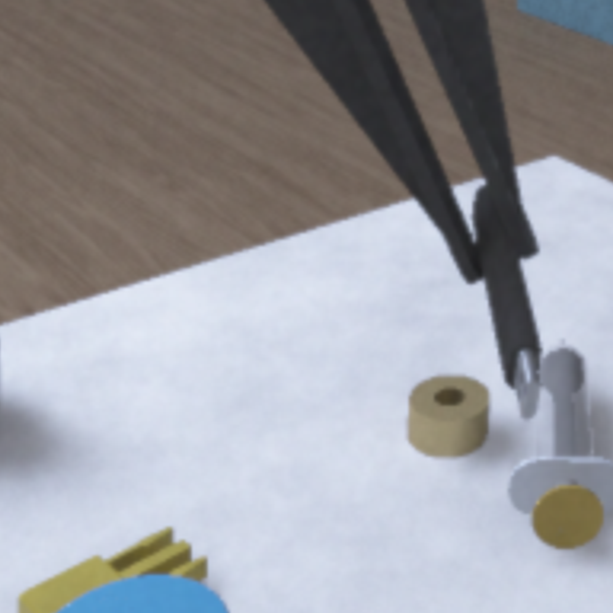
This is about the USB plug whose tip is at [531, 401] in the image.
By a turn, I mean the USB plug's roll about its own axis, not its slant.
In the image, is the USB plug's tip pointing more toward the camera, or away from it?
toward
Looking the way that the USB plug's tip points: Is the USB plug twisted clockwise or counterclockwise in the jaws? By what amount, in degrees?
counterclockwise, 30°
